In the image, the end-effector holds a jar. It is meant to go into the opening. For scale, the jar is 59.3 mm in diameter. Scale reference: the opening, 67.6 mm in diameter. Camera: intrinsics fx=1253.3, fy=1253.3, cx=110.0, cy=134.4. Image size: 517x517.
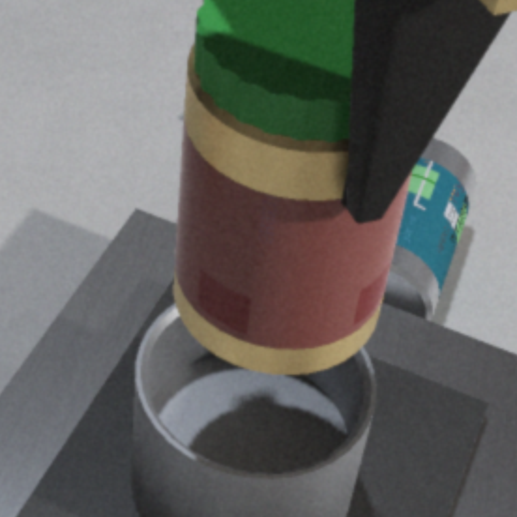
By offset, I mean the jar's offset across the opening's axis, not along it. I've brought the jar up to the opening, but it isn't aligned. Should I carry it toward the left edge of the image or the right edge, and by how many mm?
The left edge, 2.2 mm

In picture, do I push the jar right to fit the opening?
No
